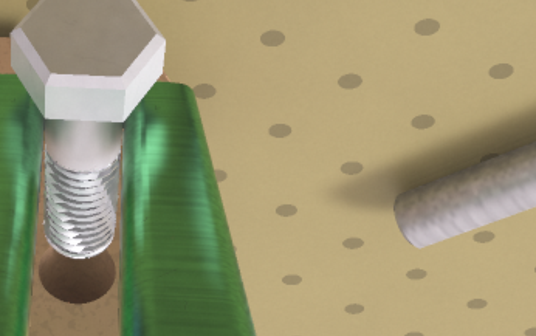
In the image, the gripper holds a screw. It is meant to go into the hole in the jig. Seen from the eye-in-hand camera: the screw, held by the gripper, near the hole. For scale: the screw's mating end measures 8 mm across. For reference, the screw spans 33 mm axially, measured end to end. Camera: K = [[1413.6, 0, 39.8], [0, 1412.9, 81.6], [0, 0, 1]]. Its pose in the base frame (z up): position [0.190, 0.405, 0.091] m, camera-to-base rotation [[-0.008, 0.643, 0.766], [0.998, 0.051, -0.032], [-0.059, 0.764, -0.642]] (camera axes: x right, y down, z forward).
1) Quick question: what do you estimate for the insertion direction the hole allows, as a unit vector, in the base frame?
[1.00, 0.00, 0.00]

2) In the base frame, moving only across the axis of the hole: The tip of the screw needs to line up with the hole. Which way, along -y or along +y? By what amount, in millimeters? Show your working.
Move right ≈ 0.0 mm, along [0.00, 1.00, 0.00]
Move to the far side ≈ -0.1 mm, along [0.00, 0.00, -1.00]
y: 0.0 × 1.0 + -0.1 × 0.0 = 0.0 mm
Answer: 0.0 mm

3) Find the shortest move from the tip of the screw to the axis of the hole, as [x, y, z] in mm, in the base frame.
[0.0, 0.0, 0.1]

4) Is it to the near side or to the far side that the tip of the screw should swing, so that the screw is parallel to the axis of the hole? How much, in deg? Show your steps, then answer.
Tip at (79, 230)
30 mm back along its center line: (87, 48)
If it were straight, that would be at (88, 49)
The difference has a component of 0.5 px to the far side
At about 8.03 px/mm, that's 0.5 / 8.03 = 0.1 mm
Its rear end leans asin(0.1 / 30) = 0° that way
Answer: 0°

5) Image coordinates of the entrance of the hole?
(77, 270)

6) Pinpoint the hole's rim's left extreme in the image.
(38, 268)

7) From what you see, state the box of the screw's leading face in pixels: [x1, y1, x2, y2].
[44, 201, 113, 259]

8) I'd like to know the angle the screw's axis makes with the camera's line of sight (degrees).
34°

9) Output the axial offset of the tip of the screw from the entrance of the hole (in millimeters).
8.0 mm

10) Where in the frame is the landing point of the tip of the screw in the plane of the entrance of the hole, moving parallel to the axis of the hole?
(77, 269)

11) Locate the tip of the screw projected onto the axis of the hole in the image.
(79, 231)

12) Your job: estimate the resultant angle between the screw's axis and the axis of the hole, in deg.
0°
